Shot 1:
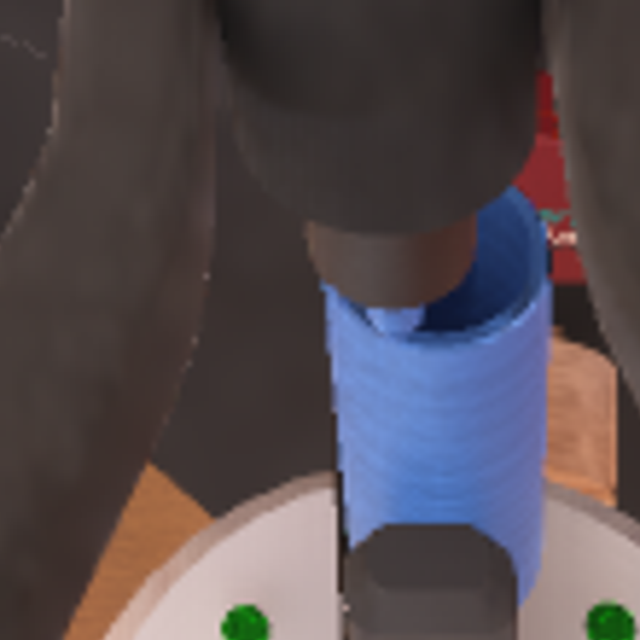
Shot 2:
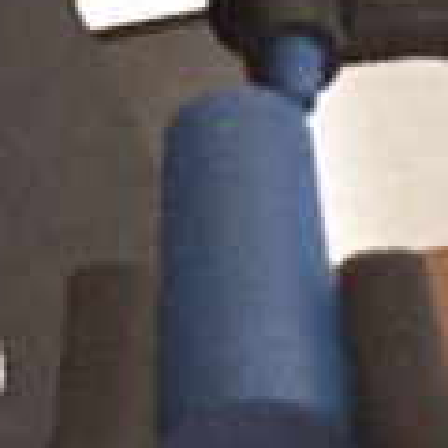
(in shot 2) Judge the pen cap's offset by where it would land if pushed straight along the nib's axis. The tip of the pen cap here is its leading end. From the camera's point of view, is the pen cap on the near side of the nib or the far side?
The far side.
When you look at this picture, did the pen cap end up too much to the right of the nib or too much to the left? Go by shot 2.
left
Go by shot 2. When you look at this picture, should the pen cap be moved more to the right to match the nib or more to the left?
right
